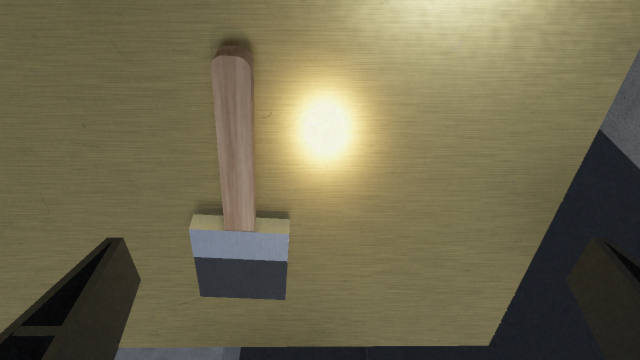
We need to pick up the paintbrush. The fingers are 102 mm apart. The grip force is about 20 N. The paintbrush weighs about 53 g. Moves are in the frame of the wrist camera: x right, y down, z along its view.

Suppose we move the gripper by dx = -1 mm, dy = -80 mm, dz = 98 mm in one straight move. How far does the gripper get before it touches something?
About 118 mm

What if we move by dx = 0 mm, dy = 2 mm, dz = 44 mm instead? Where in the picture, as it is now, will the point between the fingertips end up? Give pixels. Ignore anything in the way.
(345, 239)

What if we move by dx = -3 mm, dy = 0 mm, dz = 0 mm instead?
(343, 258)
